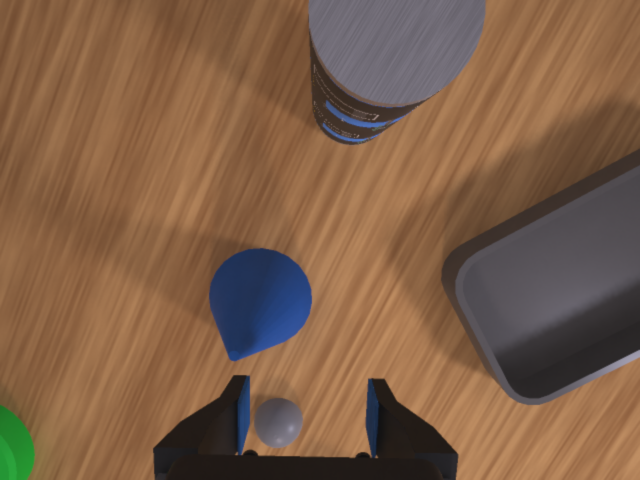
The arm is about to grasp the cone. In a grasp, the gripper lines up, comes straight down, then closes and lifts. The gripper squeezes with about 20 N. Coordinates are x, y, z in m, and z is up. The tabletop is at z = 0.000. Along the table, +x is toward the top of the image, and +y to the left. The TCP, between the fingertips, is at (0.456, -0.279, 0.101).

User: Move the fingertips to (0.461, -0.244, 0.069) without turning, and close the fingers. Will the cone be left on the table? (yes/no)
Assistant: no
